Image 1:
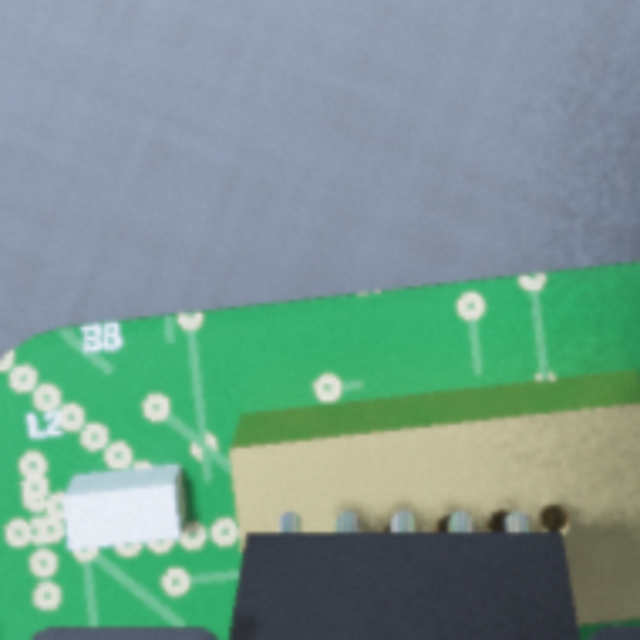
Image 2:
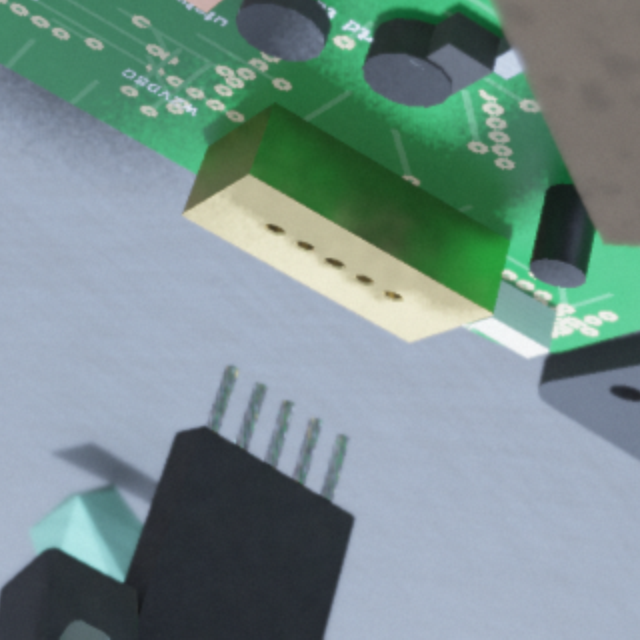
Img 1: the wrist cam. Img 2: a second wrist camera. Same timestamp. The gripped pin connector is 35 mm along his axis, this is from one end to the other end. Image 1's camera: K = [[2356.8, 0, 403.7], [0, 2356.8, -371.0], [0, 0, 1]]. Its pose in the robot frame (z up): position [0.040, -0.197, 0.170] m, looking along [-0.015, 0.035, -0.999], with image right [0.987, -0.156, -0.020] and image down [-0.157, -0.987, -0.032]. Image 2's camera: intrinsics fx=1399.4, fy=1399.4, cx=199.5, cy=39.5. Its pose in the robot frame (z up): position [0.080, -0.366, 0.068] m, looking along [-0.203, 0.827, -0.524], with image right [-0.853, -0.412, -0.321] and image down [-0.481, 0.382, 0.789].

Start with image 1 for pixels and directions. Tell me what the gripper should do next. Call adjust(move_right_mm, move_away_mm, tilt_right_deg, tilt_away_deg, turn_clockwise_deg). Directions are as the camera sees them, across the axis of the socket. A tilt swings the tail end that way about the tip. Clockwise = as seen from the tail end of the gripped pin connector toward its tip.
adjust(2.9, 4.8, -1, -2, -7)
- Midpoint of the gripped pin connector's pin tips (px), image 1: x=404, y=522
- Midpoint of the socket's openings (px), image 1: x=449, y=531
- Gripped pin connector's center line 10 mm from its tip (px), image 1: x=404, y=590
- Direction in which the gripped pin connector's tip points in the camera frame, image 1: [0.00, -0.01, 1.00]
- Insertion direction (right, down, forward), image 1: [0.02, 0.03, 1.00]
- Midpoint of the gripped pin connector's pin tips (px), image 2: x=288, y=403
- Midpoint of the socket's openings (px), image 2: x=334, y=263
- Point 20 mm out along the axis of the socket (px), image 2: x=273, y=459
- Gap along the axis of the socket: 13 mm
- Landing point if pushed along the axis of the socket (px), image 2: x=325, y=286
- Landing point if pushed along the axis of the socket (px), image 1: x=408, y=456
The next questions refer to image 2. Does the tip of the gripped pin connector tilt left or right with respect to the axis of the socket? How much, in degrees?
0 deg
